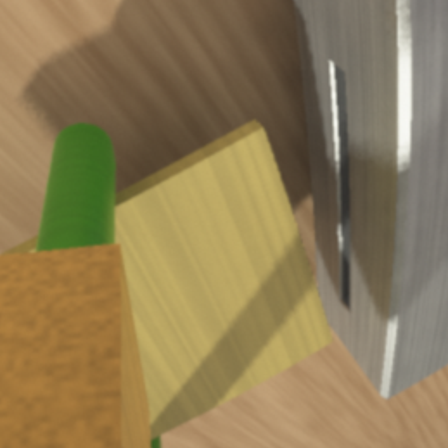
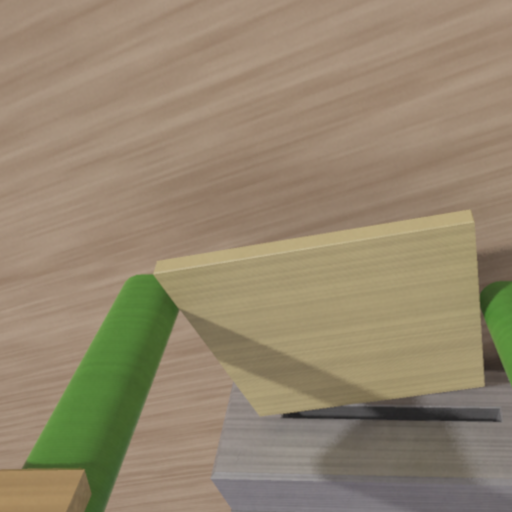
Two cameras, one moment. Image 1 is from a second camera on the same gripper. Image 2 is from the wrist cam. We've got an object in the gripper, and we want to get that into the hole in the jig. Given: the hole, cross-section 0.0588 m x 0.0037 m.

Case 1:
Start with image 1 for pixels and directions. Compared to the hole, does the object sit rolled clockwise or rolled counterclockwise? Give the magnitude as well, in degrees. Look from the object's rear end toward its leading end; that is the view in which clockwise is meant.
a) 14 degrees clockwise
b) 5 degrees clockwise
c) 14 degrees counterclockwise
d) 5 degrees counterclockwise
d
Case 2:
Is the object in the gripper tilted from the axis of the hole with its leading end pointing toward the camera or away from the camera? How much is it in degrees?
toward, 6 degrees
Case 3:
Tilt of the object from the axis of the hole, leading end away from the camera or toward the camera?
toward
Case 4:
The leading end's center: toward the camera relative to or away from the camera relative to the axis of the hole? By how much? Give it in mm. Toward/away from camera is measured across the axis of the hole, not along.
away, 4.0 mm
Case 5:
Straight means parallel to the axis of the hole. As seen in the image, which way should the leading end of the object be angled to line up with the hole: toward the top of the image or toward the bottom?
bottom
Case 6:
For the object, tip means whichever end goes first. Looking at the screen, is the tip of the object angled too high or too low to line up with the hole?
Too high
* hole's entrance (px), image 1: [343, 205]
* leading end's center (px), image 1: [301, 246]
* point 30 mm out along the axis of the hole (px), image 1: [196, 270]
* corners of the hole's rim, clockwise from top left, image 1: [331, 63], [343, 73], [348, 311], [340, 299]
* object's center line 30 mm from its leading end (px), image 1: [159, 324]
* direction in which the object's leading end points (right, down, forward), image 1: [0.88, -0.47, 0.04]
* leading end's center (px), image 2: [369, 396]
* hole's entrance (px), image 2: [391, 412]
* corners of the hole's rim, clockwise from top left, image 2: [284, 404], [500, 407], [502, 421], [282, 417]
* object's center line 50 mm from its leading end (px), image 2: [322, 275]
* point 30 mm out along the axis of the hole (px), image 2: [390, 354]
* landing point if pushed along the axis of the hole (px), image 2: [371, 412]
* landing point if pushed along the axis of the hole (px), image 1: [344, 226]
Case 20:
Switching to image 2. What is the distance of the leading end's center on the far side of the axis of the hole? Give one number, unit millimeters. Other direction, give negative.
0.2
